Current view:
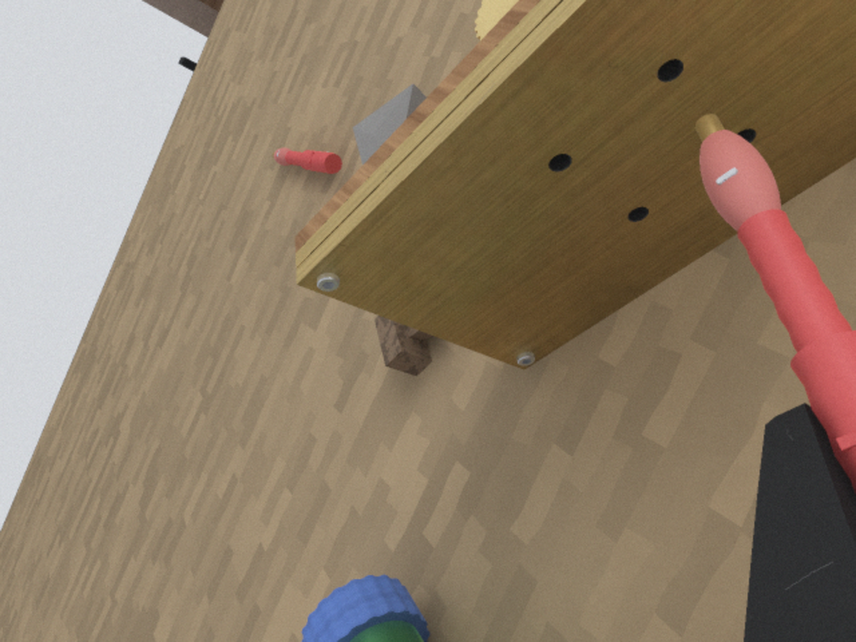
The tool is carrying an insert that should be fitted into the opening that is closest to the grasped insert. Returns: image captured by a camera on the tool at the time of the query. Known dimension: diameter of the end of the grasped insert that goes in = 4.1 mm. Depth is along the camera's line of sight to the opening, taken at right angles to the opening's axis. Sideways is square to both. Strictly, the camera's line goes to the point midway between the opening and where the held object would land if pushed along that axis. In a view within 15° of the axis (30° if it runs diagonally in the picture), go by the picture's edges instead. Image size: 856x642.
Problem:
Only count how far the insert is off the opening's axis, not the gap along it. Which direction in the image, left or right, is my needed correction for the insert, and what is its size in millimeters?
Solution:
Left, 1 mm
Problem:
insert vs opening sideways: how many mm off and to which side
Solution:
1 mm, right
